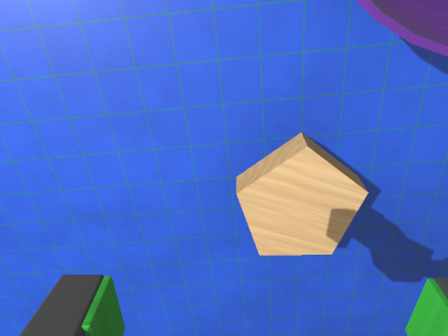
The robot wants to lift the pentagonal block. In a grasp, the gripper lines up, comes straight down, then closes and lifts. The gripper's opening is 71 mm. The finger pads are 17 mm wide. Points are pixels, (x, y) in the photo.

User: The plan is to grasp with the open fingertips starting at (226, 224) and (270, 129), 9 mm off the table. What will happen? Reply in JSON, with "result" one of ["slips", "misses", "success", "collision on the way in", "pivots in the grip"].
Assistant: {"result": "slips"}
